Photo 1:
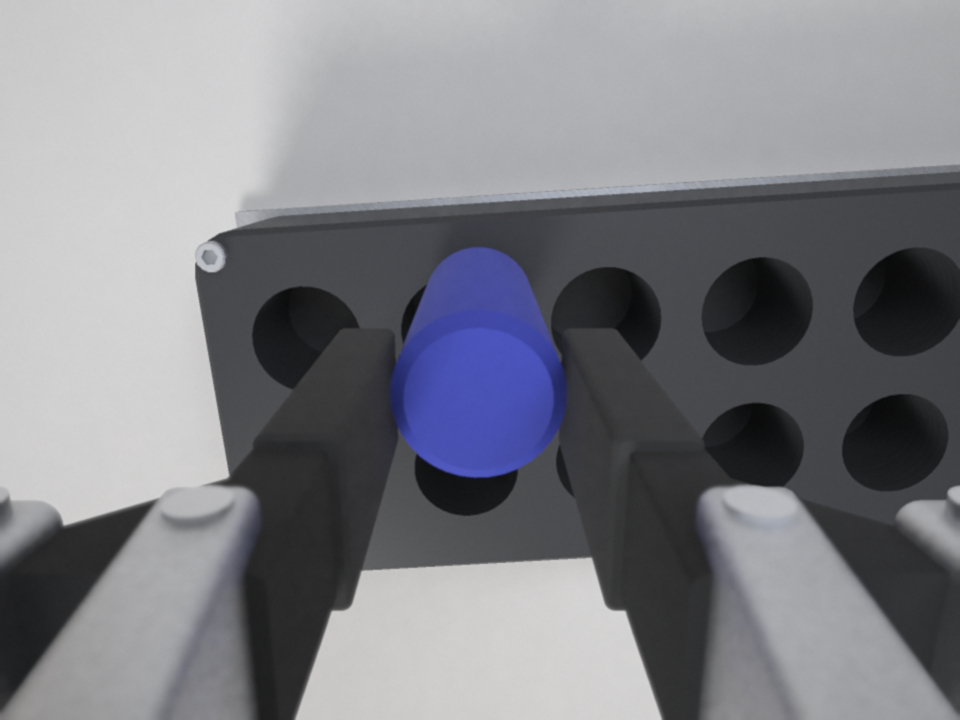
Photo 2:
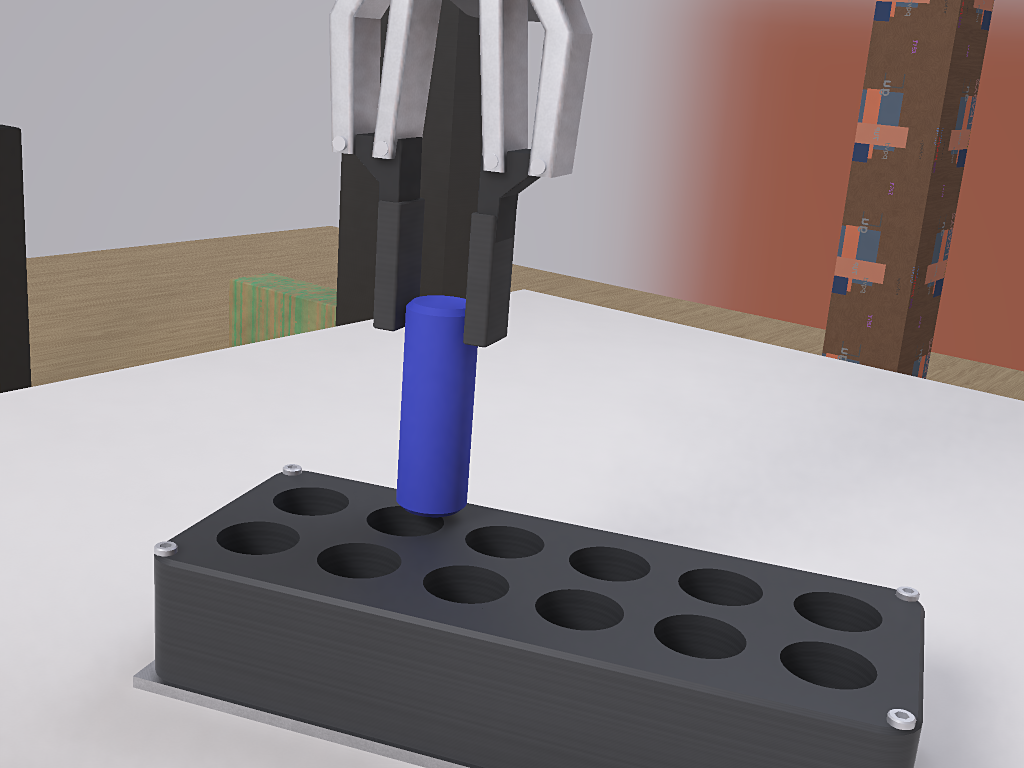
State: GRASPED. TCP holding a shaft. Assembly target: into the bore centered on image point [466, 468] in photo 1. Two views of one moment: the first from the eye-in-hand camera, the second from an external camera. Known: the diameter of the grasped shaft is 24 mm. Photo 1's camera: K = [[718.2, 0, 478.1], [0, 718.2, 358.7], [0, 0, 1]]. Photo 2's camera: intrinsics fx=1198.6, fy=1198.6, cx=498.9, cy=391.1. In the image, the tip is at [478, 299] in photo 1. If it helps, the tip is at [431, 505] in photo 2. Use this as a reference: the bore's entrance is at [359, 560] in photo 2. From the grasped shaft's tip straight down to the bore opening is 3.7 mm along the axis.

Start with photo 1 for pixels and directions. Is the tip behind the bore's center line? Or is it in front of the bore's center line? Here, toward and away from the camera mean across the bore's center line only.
In front
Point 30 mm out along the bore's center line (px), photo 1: [463, 529]
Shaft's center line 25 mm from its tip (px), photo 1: [478, 323]
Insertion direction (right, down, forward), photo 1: [0.00, -0.27, 0.96]
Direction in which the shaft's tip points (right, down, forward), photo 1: [0.00, -0.27, 0.96]
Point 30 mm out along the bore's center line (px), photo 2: [363, 469]
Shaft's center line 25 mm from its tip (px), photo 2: [435, 436]
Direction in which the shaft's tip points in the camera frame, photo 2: [-0.07, 0.96, 0.28]
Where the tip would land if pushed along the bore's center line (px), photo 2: [430, 515]
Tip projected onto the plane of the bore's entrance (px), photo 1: [478, 296]
